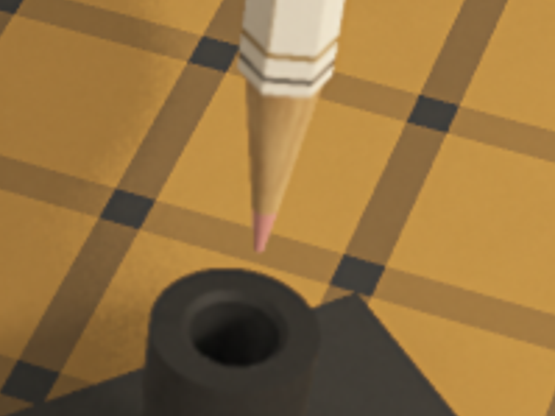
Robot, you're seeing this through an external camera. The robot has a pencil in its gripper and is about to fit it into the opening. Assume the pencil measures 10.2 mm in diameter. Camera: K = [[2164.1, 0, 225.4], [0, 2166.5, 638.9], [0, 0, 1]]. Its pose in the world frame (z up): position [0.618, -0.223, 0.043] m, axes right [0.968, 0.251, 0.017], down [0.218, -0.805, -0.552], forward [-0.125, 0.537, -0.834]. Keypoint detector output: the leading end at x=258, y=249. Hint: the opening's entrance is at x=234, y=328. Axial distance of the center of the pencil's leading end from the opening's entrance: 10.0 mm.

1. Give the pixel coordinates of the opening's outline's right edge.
x=280, y=335
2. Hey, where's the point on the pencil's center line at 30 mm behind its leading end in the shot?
x=291, y=23
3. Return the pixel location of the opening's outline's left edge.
x=189, y=321
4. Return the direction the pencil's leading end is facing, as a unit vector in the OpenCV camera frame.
[-0.10, 0.66, 0.74]
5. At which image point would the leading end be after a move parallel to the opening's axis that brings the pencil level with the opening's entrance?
x=249, y=310
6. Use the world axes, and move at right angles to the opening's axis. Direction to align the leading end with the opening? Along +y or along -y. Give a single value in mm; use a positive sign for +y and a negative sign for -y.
-3
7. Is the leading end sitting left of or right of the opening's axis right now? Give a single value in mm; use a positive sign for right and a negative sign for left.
1
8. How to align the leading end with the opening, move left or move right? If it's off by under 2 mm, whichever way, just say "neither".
neither
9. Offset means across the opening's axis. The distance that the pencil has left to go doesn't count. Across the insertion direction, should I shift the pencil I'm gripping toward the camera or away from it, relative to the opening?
I should shift it toward the camera.
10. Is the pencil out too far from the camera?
Yes
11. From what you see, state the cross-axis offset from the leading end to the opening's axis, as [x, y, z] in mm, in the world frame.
[-0.9, -3.5, 0.3]
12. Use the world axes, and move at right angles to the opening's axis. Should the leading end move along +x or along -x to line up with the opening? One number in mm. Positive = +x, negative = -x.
-1
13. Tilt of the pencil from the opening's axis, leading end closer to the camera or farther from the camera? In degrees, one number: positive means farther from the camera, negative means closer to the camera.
-5
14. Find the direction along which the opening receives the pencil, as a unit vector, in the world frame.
[-0.07, -0.07, -0.99]
